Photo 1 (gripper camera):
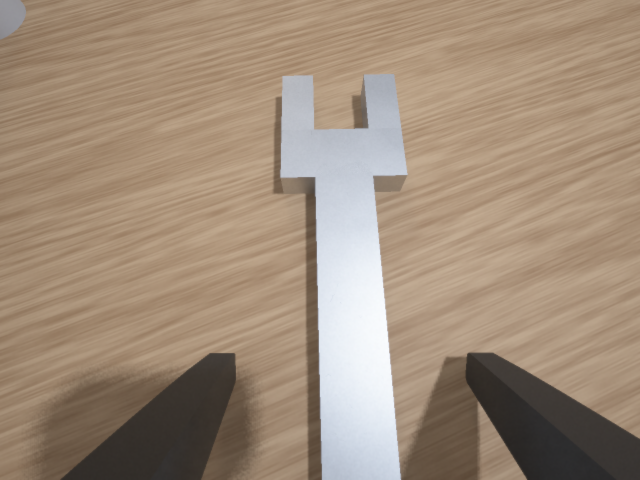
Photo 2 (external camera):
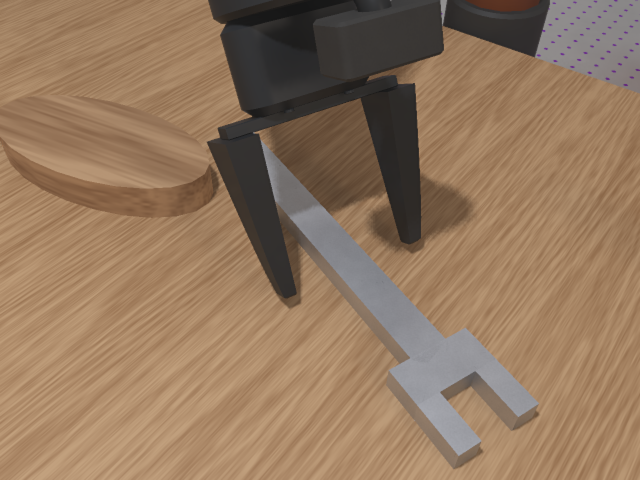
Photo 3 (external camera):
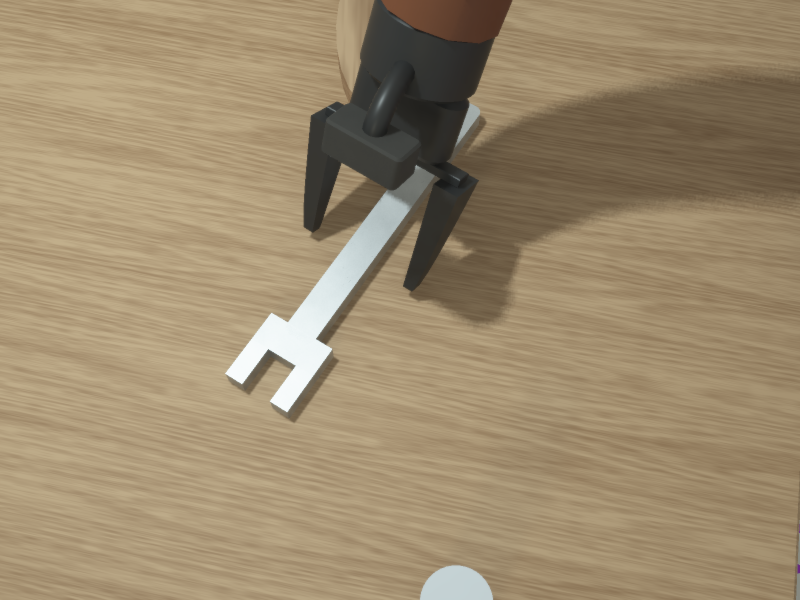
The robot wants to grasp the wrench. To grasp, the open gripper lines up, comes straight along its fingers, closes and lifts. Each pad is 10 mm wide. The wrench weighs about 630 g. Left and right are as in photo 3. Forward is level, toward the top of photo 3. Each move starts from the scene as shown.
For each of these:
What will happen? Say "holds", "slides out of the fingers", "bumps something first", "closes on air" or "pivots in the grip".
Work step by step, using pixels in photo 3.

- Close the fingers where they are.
Open fingertips: (316, 230) and (406, 284)
Their height above the table: 8 mm
Way in: clear.
The fingers overlap it by 8 mm from their tips.
Width at the pads: 21 mm
Once gripped, the pads press on it head-on.
Weight: about 630 g
Center of mass: (360, 256)
The pads can hold that.
Answer: holds

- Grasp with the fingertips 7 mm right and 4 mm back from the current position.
Open fingertips: (326, 235) and (417, 289)
Their height above the table: 8 mm
Way in: clear.
The fingers overlap it by 8 mm from their tips.
Width at the pads: 21 mm
Once gripped, the pads press on it head-on.
Weight: about 630 g
Center of mass: (360, 256)
The pads can hold that.
Answer: holds
